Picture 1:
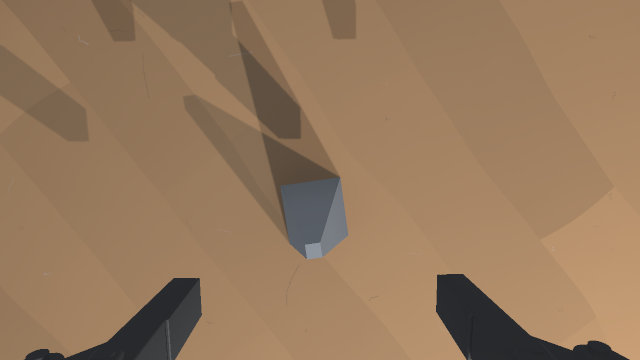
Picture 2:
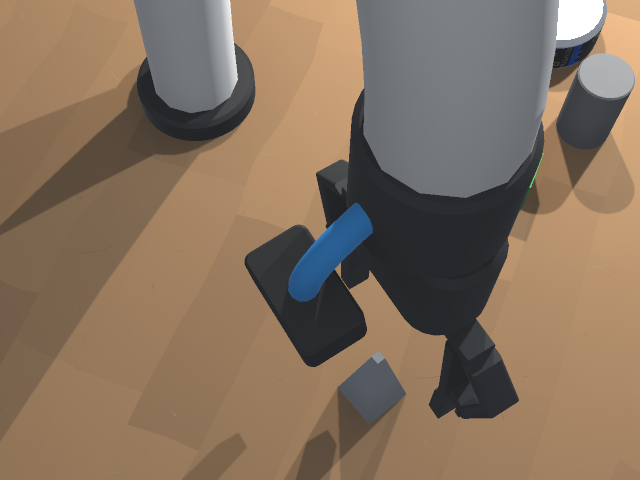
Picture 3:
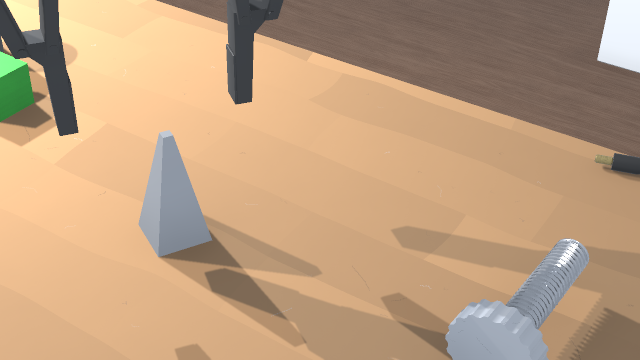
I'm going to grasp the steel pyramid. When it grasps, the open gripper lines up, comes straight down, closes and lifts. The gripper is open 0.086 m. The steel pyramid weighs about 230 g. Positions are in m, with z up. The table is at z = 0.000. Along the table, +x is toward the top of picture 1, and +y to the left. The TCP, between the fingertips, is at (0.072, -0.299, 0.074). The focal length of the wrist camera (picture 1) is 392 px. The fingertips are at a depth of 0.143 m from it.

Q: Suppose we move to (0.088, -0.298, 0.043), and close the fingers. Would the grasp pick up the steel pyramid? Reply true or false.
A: true

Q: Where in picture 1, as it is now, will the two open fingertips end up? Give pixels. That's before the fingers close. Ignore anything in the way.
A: (217, 231) and (413, 228)

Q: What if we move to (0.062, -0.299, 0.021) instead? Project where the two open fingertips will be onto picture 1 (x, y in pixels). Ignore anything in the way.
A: (232, 269) and (403, 266)

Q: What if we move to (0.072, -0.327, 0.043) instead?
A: (284, 265) and (477, 263)

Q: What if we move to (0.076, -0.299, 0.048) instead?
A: (218, 262) and (418, 259)
